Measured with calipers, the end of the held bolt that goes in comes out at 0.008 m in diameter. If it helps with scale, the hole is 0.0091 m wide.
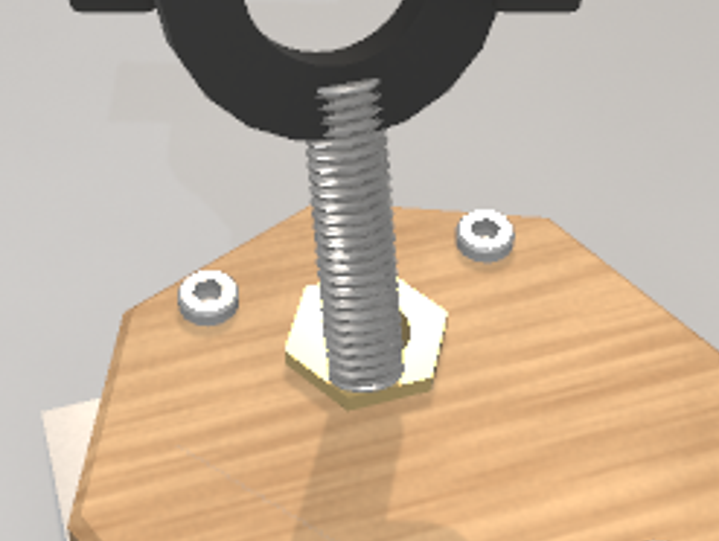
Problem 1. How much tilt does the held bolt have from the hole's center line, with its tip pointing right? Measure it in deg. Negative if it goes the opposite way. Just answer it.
6
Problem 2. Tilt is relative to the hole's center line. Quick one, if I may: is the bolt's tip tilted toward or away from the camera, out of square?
Toward
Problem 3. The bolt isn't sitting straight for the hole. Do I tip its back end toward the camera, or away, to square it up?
Toward
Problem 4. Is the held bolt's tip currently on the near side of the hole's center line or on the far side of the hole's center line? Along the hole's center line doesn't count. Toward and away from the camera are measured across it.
near side
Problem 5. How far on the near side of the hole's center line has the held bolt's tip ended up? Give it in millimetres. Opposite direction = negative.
6.8
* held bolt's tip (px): x=366, y=374
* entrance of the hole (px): x=367, y=330
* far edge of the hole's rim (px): x=367, y=297
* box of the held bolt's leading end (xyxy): [328, 355, 404, 393]
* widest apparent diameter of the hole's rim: 88 px
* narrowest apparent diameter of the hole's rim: 67 px
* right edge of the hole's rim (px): x=410, y=332
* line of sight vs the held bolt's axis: 60 deg
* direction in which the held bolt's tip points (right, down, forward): [0.08, 0.94, 0.34]
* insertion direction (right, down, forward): [0.00, 0.75, 0.66]
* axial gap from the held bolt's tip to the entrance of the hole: 1.5 mm
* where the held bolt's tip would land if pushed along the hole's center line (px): x=366, y=383
